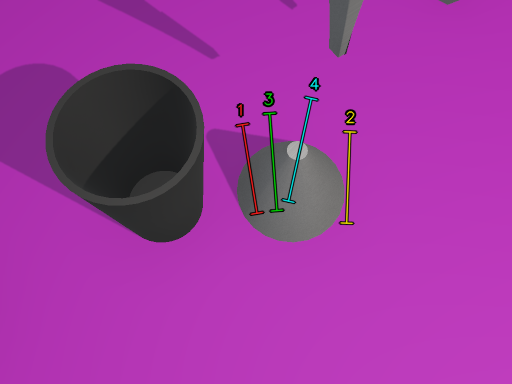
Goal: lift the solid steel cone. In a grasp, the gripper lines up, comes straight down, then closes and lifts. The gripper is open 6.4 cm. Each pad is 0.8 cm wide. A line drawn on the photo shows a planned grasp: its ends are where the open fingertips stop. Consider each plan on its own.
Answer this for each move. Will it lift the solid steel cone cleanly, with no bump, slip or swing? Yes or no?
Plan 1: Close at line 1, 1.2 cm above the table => No
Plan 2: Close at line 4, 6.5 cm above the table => No
